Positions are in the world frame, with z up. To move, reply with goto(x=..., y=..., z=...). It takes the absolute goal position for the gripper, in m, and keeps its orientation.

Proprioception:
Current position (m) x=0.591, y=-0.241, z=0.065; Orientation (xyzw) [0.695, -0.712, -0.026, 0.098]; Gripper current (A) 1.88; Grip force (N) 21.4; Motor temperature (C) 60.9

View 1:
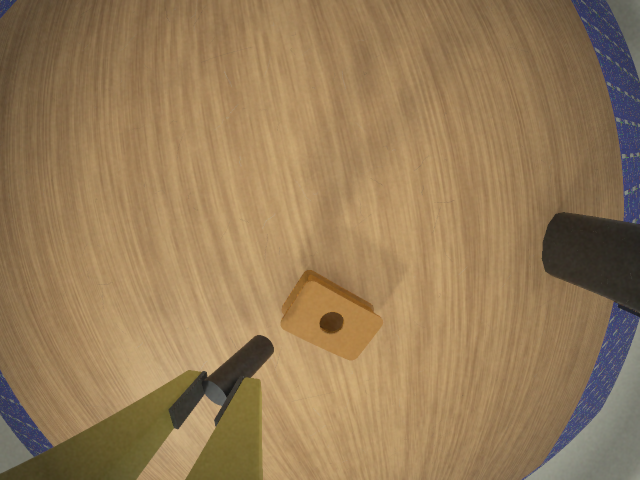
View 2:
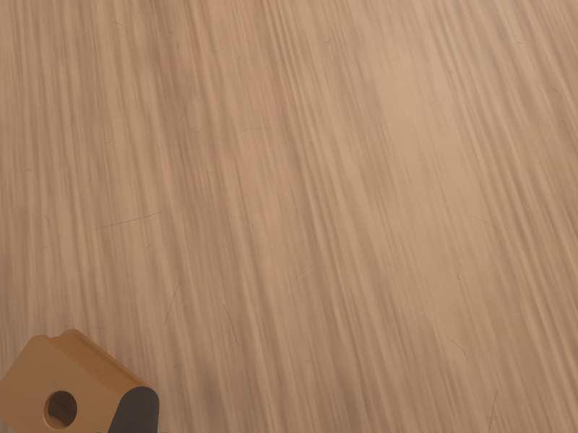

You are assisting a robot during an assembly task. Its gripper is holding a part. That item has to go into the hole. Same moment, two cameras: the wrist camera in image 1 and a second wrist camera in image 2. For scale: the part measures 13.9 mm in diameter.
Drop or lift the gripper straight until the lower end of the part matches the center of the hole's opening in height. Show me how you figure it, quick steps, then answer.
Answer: Now at x=0.591, y=-0.241, z=0.065
Move by x=0.000, y=0.000, z=-0.012
x: 0.591 + 0.000 = 0.591
y: -0.241 + 0.000 = -0.241
z: 0.065 - 0.012 = 0.053
So: goto(x=0.591, y=-0.241, z=0.053)
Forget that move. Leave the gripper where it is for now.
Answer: goto(x=0.591, y=-0.241, z=0.065)
